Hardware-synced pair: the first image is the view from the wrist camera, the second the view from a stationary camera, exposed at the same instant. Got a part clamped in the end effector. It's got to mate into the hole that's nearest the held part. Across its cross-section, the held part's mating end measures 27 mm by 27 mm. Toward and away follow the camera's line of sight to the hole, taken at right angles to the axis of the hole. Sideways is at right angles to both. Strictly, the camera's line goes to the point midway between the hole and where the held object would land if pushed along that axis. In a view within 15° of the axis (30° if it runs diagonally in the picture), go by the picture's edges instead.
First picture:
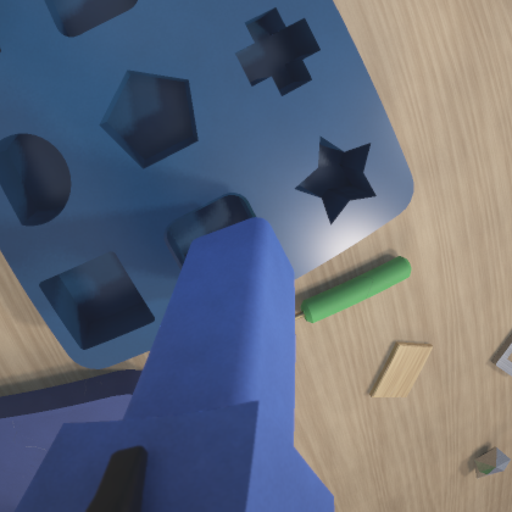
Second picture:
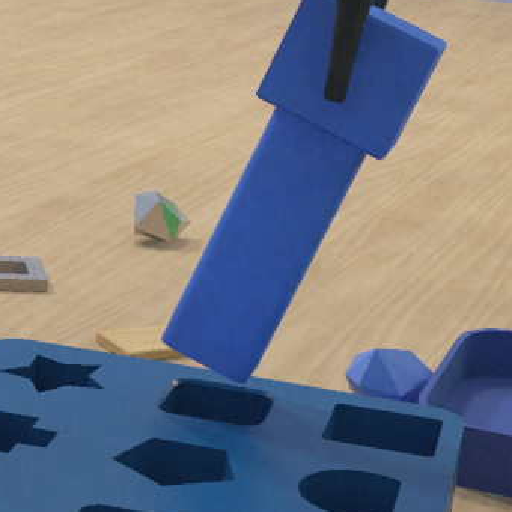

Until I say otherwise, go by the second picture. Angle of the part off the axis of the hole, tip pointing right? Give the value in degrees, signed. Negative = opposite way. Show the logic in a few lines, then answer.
Tip at (209, 353)
50 mm back along its center line: (287, 198)
If it were straight, that would be at (227, 182)
The difference has a component of 62.3 px right
At about 3.63 px/mm, that's 62.3 / 3.63 = 17.2 mm
Its rear end leans asin(17.2 / 50) = 20° that way, so its tip points left
=> -20
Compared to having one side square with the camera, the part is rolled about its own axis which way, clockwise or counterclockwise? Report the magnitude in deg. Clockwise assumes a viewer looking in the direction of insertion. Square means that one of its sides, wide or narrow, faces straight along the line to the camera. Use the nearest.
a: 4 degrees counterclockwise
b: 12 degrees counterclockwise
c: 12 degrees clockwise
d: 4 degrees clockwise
d
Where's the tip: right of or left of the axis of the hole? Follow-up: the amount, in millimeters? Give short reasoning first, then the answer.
Tip at (209, 353), hole at (216, 401)
Gap along the axis ≈ 12.5 mm
Pushed straight in, it lands at (204, 394)
Its miss has a component of 12.3 px left
Scale that way ≈ 3.52 px/mm
Offset = 12.3 / 3.52 = 3.5 mm
=> left, 3.5 mm
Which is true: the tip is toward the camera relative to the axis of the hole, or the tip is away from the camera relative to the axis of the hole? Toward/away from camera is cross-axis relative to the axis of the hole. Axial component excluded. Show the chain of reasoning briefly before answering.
The second picture: tip at (209, 353), hole at (216, 401)
The first picture: tip at (242, 261), hole at (219, 245)
Let g be the gap along the axis, d the offset away from the second picture's camera, and s the offset to the right in the second picture
s ≈ -3.5 mm
In the second picture it looks 13.3 mm out along the axis: 0.94 g + 0.34 d = 13.3
In the first picture it looks 7.6 mm out along the axis: 0.36 g + 0.9 d + 0.24 s = 7.6
Solving: g = 12.6 mm, d = 4.3 mm
=> away
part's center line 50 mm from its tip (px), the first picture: (221, 381)
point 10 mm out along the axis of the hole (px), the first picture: (223, 256)
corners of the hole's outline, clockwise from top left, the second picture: (178, 377), (276, 393), (257, 426), (154, 409)
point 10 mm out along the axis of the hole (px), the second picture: (220, 368)
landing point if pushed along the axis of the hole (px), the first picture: (235, 249)
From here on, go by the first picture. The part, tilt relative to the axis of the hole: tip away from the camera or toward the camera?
toward
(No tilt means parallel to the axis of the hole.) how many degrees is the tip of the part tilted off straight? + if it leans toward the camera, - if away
+6°
